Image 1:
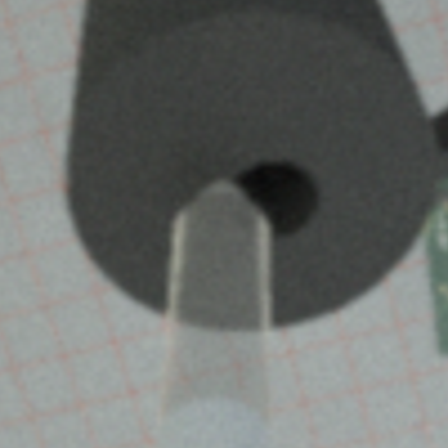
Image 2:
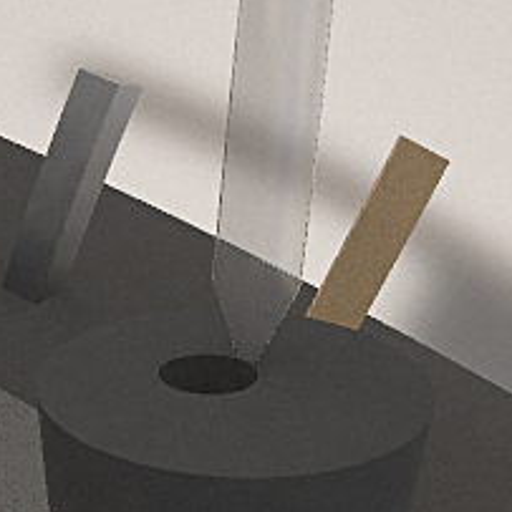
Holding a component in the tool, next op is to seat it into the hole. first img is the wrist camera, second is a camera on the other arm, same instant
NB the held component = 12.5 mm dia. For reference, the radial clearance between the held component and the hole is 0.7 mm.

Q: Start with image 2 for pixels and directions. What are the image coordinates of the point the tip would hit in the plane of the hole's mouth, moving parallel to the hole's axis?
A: [247, 359]
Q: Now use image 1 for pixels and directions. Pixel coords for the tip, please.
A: [222, 189]
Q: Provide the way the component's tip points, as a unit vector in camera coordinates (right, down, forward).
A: [0.02, -0.59, 0.80]
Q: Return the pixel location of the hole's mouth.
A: [273, 200]
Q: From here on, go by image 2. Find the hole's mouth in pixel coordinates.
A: [208, 373]
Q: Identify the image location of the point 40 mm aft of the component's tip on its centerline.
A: [278, 78]
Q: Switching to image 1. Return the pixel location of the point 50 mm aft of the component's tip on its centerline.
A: [215, 416]
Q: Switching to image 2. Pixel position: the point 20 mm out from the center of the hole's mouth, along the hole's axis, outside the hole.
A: [212, 230]
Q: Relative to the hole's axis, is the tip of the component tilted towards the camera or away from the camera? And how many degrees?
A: Towards, 3 degrees
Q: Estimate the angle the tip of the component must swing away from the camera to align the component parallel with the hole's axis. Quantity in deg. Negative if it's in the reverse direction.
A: 3
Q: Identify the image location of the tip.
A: [247, 357]
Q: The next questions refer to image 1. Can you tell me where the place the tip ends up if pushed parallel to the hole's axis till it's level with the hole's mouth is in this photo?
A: [222, 189]
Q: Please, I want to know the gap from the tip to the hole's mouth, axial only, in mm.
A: 0.3 mm
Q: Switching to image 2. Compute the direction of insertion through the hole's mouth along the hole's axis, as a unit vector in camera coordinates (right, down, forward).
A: [-0.04, 0.91, 0.41]
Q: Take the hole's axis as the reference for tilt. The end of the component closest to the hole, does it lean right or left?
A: It leans left.
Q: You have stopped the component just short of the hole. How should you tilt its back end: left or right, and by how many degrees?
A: Left, 3°
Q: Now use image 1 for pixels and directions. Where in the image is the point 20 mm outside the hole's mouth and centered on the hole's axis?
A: [286, 280]
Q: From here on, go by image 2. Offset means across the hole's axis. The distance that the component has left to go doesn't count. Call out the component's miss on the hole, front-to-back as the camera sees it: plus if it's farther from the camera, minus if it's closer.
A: +5.6 mm
